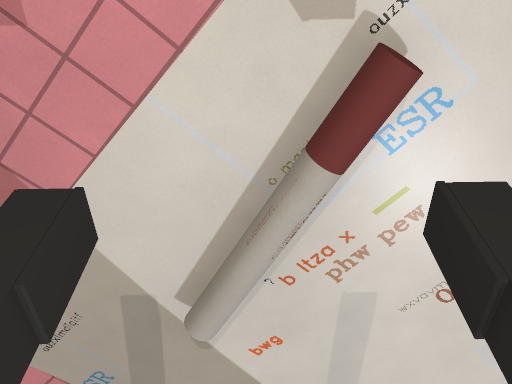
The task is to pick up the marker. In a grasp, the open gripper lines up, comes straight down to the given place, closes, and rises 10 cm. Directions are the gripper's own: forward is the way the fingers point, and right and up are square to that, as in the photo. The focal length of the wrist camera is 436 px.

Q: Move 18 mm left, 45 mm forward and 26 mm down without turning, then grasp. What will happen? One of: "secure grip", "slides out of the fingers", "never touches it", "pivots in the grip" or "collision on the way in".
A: collision on the way in

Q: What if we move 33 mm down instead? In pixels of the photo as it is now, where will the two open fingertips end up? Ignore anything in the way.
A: [119, 307] and [404, 304]

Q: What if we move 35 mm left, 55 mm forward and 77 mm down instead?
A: [91, 280] and [271, 277]
